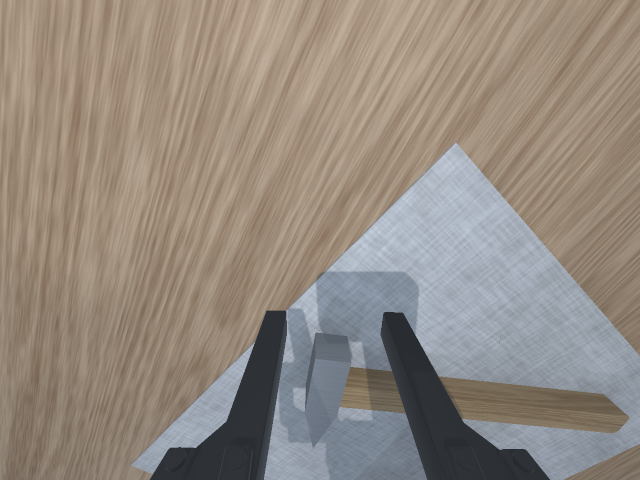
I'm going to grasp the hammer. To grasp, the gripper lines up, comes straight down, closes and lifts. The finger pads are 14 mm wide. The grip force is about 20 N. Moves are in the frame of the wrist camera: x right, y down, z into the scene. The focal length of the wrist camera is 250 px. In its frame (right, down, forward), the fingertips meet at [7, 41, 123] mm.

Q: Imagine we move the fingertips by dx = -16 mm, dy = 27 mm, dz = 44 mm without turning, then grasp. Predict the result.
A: A finger hits the hammer on the way in.

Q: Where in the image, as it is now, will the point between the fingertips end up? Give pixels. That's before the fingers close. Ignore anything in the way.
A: [306, 341]

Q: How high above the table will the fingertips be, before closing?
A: 7 mm

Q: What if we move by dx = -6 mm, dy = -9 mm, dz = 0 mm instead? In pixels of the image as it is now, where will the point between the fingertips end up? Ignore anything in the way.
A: [322, 305]

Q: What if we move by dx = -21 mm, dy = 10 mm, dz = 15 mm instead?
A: [295, 332]

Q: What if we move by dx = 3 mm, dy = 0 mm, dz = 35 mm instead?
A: [335, 305]

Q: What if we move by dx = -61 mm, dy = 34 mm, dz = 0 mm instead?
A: [210, 392]

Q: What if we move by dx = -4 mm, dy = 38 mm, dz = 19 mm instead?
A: [325, 378]

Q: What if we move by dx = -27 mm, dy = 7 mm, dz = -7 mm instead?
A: [278, 344]

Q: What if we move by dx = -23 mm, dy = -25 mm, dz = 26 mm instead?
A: [293, 267]
